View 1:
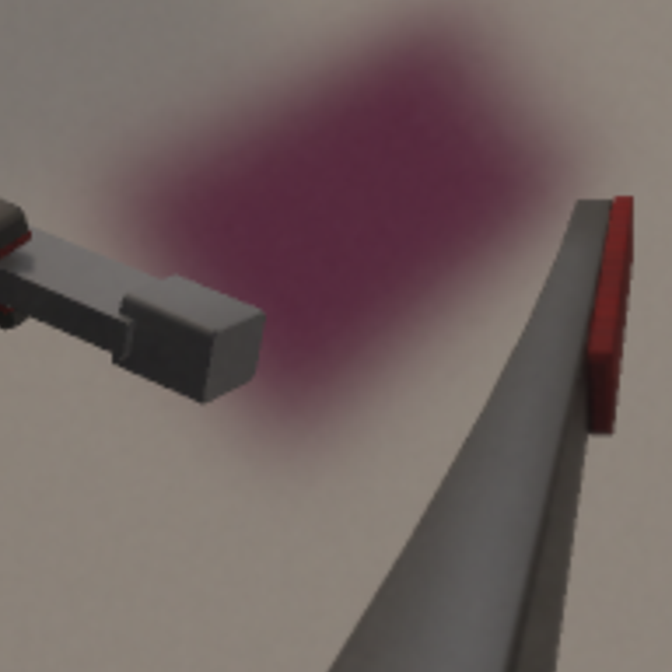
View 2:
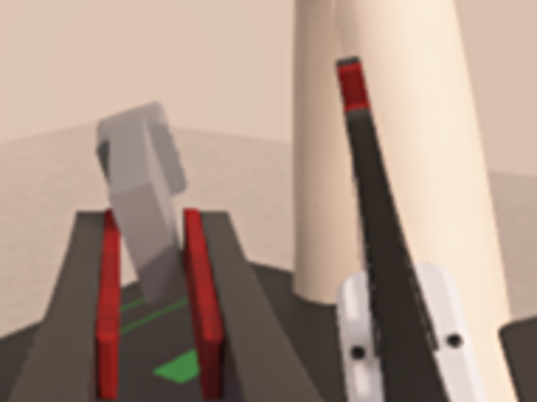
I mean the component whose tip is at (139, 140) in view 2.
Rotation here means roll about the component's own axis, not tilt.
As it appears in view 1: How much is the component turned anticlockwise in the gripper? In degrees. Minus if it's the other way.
-19
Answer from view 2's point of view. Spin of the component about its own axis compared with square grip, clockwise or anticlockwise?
Anticlockwise
